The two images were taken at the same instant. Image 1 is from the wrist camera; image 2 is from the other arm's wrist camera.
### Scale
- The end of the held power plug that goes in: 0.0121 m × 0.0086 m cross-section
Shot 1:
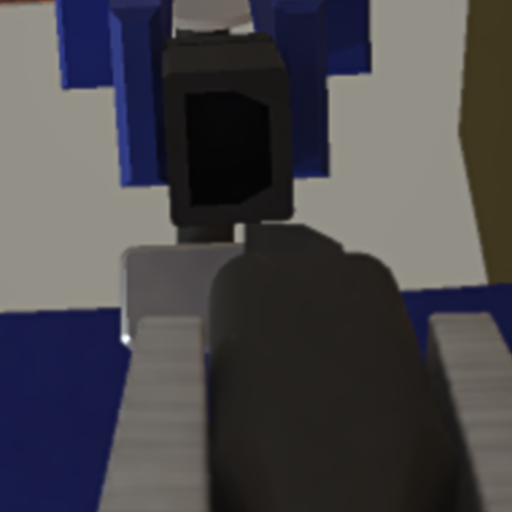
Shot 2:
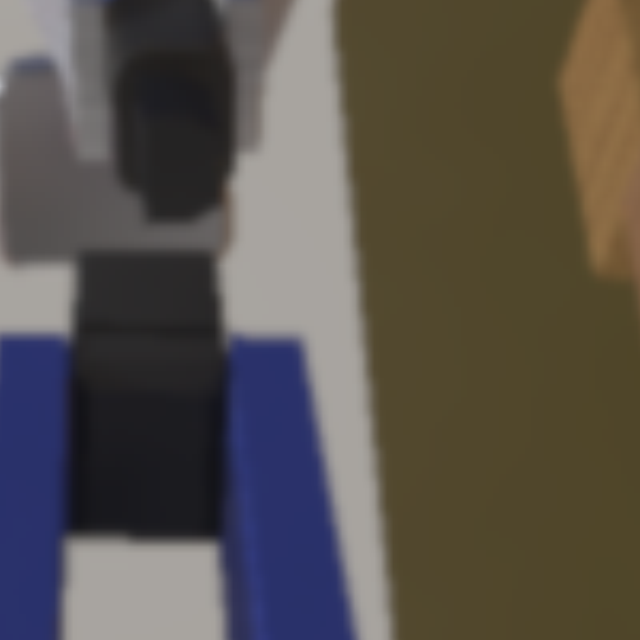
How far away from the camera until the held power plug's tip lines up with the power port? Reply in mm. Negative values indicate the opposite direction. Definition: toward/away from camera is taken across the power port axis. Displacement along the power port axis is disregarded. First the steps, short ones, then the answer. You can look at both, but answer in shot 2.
Tip at [182, 172], power port at [144, 332]
Gap along the axis ≈ 29.6 mm
Pushed straight in, it lands at [190, 272]
Its miss has a component of 58.4 px toward the camera
Scale that way ≈ 9.88 px/mm
Offset = 58.4 / 9.88 = 5.9 mm
=> +5.9
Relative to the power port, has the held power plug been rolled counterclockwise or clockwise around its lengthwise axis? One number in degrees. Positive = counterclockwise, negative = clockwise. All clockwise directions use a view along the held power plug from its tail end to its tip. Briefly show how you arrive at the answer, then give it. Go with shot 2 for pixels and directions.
Across its tip, its midline runs from [142, 174] to [222, 170]
Matched to the power port, that would run from [142, 172] to [222, 172]
So it's rolled about 3° clockwise
=> -3
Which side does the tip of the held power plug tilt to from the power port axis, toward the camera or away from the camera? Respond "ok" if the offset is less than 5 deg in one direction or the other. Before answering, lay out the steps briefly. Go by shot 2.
Tip at [182, 172]
50 mm back along its center line: [162, 45]
If it were straight, that would be at [173, 55]
The difference has a component of 10.6 px toward the camera
At about 7.41 px/mm, that's 10.6 / 7.41 = 1.4 mm
Its tail end leans asin(1.4 / 50) = 2° that way, so its tip points away from the camera
=> ok
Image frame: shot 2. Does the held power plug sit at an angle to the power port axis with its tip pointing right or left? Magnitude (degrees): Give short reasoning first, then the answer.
Tip at [182, 172]
50 mm back along its center line: [162, 45]
If it were straight, that would be at [173, 55]
The difference has a component of 10.8 px left
At about 7.55 px/mm, that's 10.8 / 7.55 = 1.4 mm
Its tail end leans asin(1.4 / 50) = 2° that way, so its tip points right
=> 2 deg right
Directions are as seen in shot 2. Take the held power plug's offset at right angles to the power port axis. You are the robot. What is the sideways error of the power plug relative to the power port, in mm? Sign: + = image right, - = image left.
+4.5 mm
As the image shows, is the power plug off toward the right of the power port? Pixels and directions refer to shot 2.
Yes
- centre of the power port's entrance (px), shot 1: [229, 148]
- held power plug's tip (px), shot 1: [291, 288]
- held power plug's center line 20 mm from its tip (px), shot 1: [304, 376]
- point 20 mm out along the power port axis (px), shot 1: [237, 195]
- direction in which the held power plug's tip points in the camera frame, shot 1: [0.03, -0.18, 0.98]
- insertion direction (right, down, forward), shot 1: [0.00, -0.16, 0.99]
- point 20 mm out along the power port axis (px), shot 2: [143, 257]
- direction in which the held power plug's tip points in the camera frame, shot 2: [0.01, 0.44, -0.90]
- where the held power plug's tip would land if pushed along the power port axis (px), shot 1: [270, 203]
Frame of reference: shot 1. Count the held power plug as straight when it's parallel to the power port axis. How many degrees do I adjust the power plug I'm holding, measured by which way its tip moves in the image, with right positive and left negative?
-2°
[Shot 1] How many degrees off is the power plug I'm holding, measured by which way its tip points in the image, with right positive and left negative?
2°
